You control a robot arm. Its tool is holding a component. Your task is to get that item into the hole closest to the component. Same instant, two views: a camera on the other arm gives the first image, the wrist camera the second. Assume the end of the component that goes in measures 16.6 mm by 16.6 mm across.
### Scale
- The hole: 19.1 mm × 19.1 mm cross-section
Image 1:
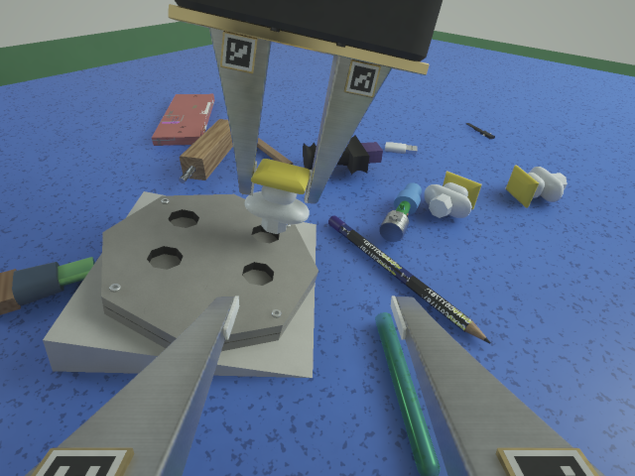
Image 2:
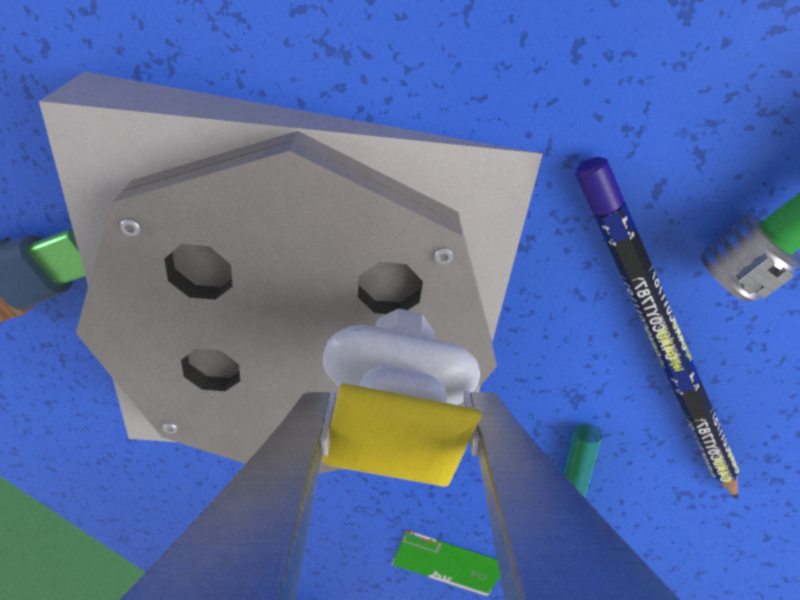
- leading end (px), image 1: [274, 226]
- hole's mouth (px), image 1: [265, 233]
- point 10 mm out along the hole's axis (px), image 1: [267, 222]
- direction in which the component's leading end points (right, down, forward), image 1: [-0.19, 0.77, 0.61]
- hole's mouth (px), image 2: [390, 289]
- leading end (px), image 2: [403, 332]
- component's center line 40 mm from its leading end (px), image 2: [398, 440]
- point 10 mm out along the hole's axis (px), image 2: [389, 309]
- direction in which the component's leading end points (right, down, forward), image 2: [0.03, -0.58, 0.81]
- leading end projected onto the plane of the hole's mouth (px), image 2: [403, 305]
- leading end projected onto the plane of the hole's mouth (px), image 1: [271, 240]
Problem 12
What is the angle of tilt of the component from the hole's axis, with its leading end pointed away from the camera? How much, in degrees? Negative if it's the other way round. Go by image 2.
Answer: 1
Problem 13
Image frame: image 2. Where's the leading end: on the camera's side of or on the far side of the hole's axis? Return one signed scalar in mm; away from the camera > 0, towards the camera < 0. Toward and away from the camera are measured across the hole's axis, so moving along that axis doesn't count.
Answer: 6
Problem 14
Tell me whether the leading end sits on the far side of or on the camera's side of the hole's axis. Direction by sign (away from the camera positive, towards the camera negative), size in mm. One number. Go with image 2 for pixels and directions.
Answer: 6
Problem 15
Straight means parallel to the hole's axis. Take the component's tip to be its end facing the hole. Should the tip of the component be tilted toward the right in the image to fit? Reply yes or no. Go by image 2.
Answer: no
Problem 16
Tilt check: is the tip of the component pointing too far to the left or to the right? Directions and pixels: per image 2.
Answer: right
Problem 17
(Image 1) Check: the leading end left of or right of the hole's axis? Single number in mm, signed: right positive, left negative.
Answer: 5
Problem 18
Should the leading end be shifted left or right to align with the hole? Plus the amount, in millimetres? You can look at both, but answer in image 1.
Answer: left, 5 mm
